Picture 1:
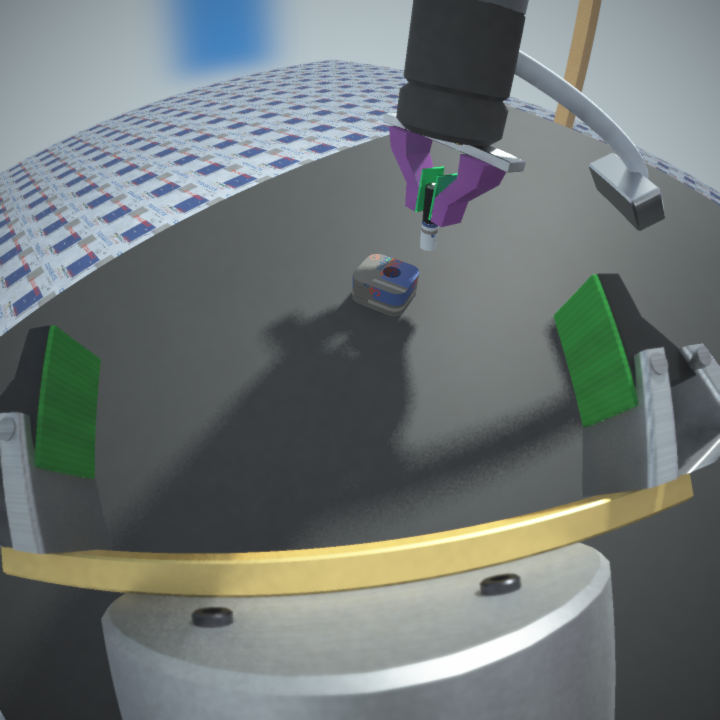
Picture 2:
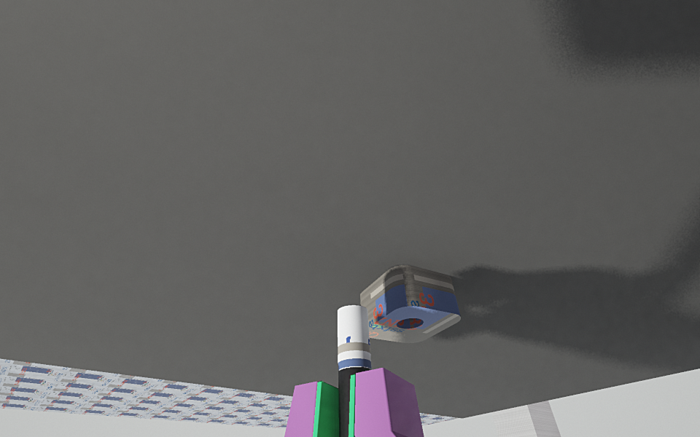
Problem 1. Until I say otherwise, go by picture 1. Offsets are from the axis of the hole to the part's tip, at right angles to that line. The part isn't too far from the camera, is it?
Yes, it is.

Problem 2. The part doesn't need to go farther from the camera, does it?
No, it doesn't.

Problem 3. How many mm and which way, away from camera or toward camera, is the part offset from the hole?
27.5 mm away from the camera.

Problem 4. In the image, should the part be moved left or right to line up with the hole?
Left

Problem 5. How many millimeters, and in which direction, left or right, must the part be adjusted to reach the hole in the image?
20.2 mm, left

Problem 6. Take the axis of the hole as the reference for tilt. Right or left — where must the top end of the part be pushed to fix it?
It must be pushed to the right.

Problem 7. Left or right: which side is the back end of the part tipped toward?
Left

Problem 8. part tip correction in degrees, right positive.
-2
